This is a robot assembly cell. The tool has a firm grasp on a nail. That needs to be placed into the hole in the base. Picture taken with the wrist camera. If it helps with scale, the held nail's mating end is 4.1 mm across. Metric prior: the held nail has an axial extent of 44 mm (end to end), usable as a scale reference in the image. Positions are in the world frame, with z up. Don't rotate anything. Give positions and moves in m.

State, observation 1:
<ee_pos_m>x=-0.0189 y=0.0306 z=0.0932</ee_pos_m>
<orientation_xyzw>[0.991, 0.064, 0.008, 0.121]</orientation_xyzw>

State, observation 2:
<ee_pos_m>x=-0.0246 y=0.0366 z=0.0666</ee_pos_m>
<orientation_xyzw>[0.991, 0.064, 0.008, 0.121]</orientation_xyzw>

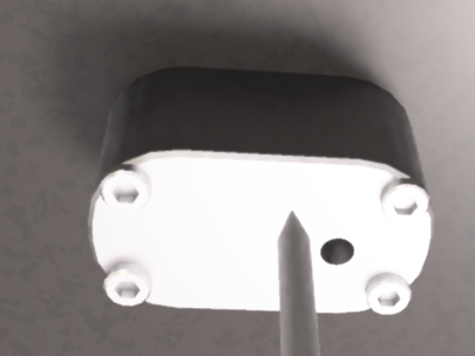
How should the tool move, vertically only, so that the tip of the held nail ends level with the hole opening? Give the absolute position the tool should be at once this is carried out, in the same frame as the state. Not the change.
x=-0.0246 y=0.0366 z=0.0555

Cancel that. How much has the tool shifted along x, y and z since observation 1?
x=-0.0057 y=0.0060 z=-0.0266

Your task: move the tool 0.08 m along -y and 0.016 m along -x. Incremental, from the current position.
x=-0.0160 y=-0.0800 z=0.0000
